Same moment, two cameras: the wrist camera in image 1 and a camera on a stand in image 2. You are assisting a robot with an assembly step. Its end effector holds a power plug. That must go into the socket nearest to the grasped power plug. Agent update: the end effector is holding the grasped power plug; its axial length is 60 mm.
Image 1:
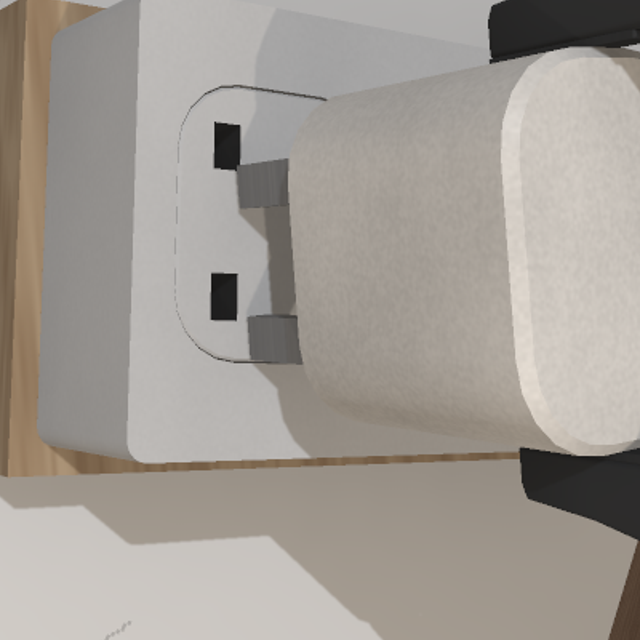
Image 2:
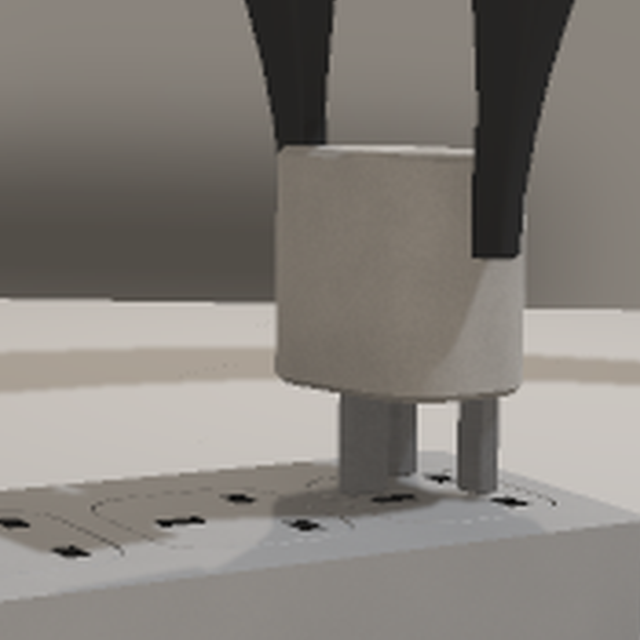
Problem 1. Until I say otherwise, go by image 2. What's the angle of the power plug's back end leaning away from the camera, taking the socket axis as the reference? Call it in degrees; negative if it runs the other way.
2
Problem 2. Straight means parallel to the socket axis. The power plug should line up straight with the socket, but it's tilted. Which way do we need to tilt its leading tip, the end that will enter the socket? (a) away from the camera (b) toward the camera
a
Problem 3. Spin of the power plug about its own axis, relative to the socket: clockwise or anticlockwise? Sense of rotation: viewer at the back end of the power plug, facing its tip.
anticlockwise
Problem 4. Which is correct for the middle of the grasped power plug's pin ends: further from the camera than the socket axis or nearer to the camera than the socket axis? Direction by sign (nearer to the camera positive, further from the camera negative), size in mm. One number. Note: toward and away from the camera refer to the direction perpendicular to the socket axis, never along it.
-1.3
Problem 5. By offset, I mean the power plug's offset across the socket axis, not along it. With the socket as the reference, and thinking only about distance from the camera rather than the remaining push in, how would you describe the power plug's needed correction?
Closer to the camera
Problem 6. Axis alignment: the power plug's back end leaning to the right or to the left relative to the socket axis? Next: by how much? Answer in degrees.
1° left
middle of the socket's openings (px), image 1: [279, 225]
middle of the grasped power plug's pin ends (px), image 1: [305, 257]
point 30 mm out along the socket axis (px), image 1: [410, 209]
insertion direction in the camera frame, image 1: [-0.53, 0.08, 0.85]
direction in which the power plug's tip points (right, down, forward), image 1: [-0.52, 0.05, 0.85]
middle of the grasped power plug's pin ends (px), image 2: [395, 488]
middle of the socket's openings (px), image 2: [429, 494]
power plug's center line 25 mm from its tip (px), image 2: [398, 349]
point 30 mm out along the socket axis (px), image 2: [436, 327]
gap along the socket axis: 0.7 mm
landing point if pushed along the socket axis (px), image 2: [395, 492]
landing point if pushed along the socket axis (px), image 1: [303, 257]
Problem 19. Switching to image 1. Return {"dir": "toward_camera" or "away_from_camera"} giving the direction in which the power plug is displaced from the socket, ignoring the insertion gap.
{"dir": "away_from_camera"}
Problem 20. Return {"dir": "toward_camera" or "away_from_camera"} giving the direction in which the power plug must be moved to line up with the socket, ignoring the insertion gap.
{"dir": "toward_camera"}
